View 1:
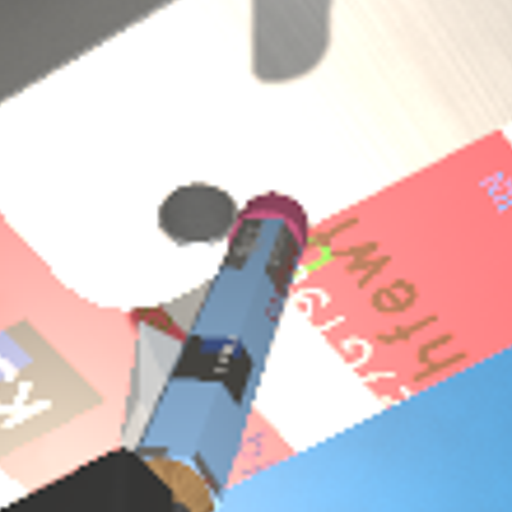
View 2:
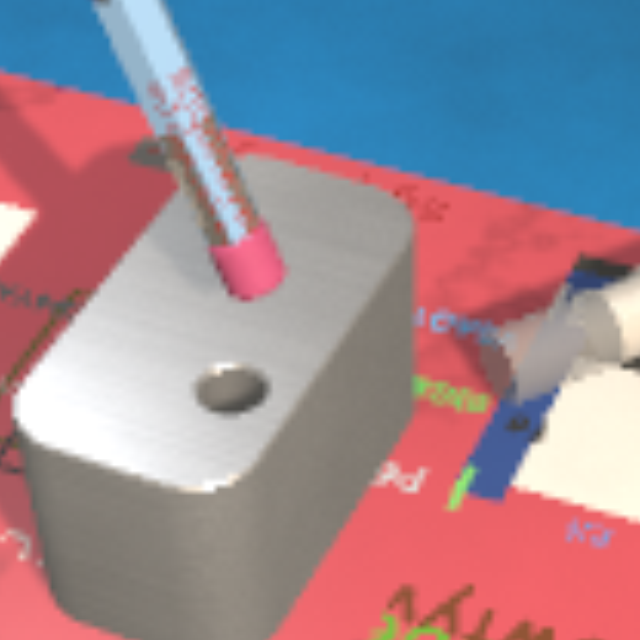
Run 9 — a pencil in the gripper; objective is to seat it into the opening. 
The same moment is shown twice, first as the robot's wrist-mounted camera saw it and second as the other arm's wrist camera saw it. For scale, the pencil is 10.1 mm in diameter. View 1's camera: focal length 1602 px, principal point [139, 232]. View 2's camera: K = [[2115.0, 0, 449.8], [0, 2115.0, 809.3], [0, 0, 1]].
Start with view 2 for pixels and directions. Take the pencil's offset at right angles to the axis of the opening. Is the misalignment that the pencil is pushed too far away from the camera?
Yes
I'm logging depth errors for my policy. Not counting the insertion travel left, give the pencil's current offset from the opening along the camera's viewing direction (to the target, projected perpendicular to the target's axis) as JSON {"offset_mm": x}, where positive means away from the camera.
{"offset_mm": 10.7}
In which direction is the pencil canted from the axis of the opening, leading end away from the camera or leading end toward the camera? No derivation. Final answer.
Toward
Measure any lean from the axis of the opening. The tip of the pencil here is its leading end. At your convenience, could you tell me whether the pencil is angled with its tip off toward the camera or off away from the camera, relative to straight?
Toward
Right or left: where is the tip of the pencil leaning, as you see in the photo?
right
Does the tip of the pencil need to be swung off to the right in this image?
No.
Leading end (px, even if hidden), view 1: [274, 224]
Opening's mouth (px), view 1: [198, 216]
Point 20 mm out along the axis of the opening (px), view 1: [202, 304]
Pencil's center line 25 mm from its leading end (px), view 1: [249, 288]
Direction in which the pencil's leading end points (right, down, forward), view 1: [0.20, -0.32, 0.93]
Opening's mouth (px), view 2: [232, 388]
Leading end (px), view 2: [259, 285]
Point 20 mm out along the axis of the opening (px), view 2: [222, 289]
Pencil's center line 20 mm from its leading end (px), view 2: [208, 175]
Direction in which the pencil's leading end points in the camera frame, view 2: [0.33, 0.67, 0.66]
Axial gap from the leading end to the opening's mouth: 11.4 mm
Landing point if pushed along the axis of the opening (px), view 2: [264, 341]
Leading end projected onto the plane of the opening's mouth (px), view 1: [269, 176]
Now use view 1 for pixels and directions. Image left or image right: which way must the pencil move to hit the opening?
Image left
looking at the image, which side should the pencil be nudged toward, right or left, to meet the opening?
left
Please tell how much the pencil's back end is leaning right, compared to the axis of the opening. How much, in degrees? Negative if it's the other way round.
-10
